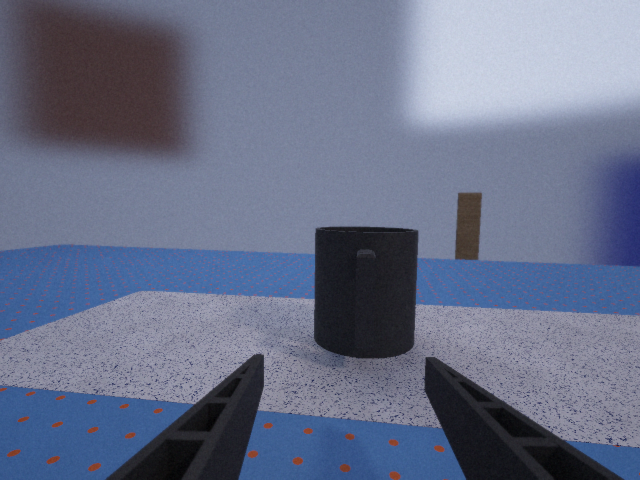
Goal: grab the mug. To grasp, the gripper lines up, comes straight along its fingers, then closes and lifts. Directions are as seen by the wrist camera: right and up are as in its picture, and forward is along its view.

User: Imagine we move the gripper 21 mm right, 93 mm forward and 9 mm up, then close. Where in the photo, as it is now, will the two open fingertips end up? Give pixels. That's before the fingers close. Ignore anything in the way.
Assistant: [317, 305] and [413, 307]

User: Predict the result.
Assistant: It's held firmly, and lifts cleanly.

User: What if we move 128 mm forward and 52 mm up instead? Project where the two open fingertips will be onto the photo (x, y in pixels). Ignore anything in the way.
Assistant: [290, 241] and [374, 242]

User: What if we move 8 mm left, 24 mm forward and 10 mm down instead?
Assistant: [254, 373] and [392, 375]
